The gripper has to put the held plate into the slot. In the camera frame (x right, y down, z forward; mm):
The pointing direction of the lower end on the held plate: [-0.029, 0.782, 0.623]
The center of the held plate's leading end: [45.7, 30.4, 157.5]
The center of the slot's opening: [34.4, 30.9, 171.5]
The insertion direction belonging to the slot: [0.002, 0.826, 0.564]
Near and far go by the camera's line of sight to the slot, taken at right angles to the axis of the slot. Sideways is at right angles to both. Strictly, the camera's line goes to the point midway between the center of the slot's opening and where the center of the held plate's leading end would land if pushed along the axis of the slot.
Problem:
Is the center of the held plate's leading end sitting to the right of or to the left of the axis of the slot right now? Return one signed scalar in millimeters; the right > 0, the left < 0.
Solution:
14.4

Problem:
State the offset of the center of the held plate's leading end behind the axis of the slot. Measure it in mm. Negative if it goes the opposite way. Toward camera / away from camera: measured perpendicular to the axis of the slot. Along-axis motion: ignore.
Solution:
-7.1

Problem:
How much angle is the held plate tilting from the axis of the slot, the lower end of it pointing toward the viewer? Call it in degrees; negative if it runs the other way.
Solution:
-3.4

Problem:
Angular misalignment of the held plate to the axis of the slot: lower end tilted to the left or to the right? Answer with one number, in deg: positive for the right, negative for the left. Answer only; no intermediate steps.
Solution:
-3.0
